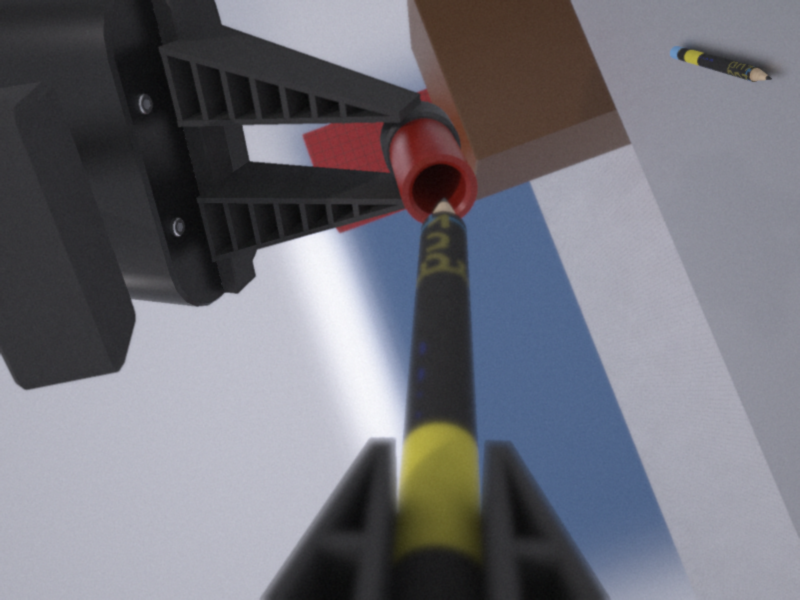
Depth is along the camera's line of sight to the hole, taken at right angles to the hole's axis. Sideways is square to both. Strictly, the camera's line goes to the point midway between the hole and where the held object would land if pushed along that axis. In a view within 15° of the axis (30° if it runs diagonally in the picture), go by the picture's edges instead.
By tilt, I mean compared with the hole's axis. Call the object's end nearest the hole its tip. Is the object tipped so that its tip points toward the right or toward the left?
Its tip points toward the right.
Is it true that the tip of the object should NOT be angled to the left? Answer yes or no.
no
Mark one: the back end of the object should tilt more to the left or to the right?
right
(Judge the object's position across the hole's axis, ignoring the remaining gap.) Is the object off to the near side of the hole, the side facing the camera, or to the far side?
near
